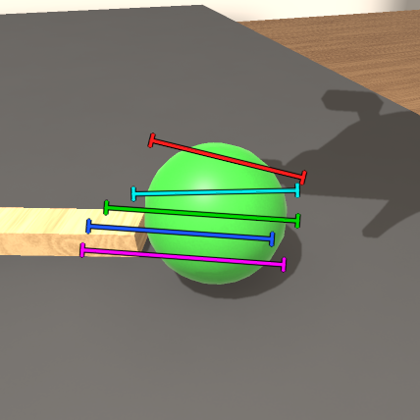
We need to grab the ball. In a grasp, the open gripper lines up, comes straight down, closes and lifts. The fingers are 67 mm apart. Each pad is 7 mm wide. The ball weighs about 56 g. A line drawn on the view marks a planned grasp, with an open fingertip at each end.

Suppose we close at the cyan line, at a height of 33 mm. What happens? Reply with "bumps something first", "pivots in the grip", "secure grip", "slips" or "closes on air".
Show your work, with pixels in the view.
Open fingertips: [133, 194] and [297, 190]
Way in: clear.
The fingers overlap it by 23 mm from their tips.
Width at the pads: 52 mm
Once gripped, the pads press on it about 15° from head-on.
Weight: about 56 g
Center of mass: [217, 213], 8 mm horizontally from the middle of where it's gripped
The pads can hold that.
Answer: secure grip
